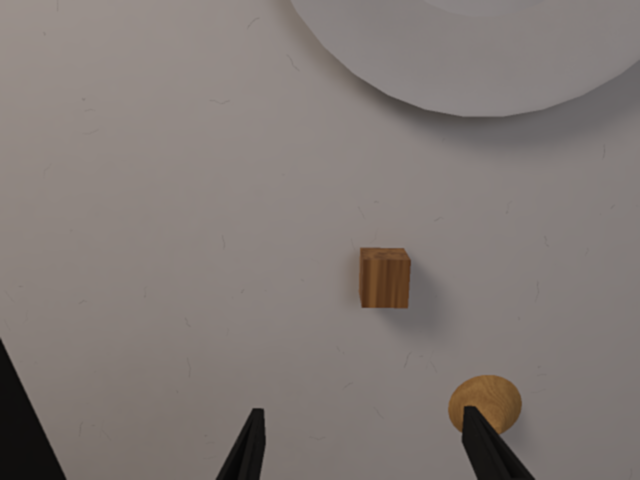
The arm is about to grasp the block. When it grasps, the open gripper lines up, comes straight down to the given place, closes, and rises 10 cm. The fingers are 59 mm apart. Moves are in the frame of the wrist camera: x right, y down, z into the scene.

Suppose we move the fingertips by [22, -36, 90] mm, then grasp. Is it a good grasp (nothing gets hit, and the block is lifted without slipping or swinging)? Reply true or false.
true

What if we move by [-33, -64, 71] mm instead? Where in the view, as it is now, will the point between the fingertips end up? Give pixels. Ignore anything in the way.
[275, 221]

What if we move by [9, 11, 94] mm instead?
[362, 371]
